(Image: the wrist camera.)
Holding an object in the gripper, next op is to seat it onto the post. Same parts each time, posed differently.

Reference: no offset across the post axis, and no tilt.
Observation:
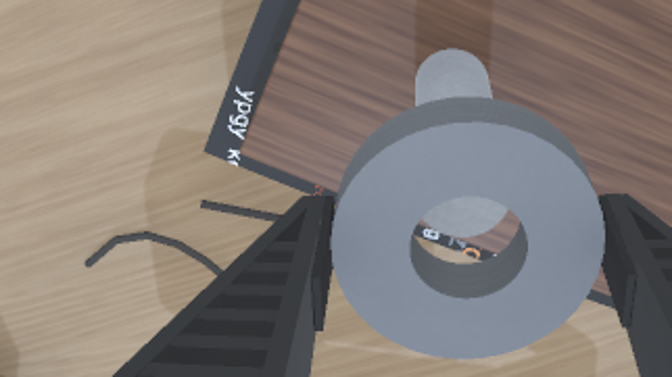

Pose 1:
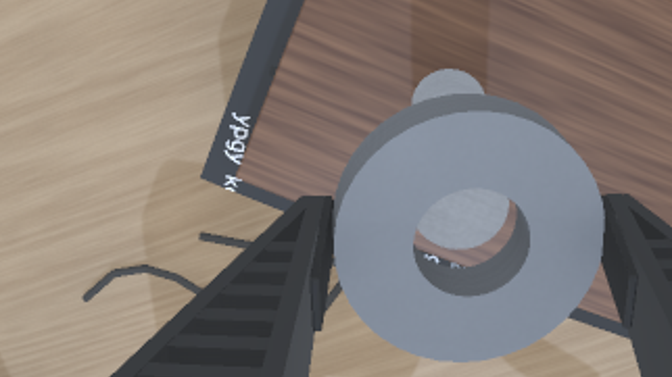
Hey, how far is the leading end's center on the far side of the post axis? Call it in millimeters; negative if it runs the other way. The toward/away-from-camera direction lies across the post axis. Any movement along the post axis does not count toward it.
0
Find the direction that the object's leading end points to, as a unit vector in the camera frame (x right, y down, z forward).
[-0.10, -0.23, 0.97]

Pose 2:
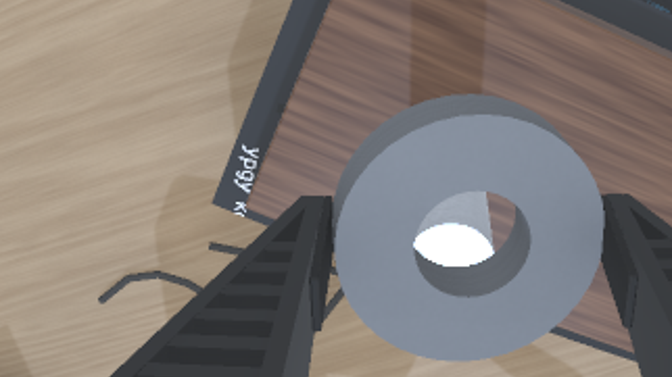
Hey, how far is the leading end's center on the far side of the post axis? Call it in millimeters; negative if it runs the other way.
-15
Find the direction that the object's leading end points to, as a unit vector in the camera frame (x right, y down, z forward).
[-0.13, -0.26, 0.96]
